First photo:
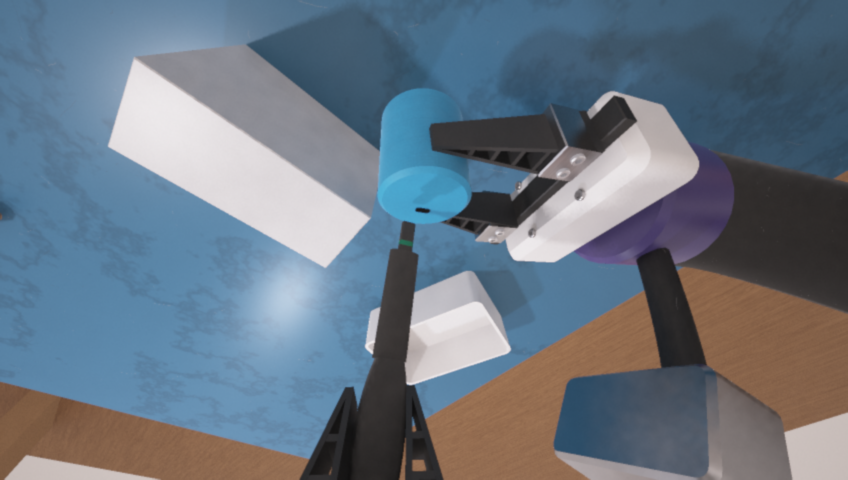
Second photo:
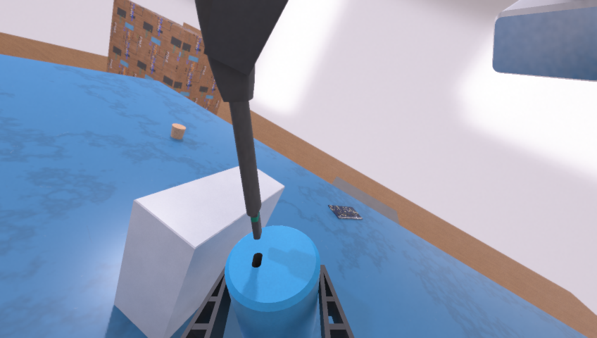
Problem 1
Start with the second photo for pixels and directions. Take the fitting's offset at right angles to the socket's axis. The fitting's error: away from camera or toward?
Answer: Away from the camera.

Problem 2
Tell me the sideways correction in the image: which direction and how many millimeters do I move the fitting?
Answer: Left, 2 mm

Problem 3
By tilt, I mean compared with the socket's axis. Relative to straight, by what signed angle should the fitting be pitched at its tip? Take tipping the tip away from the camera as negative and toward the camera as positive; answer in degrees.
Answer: -7°

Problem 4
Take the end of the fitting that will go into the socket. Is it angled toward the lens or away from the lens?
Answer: Toward the lens

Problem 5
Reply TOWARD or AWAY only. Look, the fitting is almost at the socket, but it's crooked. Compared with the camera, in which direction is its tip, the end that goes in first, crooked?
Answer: TOWARD

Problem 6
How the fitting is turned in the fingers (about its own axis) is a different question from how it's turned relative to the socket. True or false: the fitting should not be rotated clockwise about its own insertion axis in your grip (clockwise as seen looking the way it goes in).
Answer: True
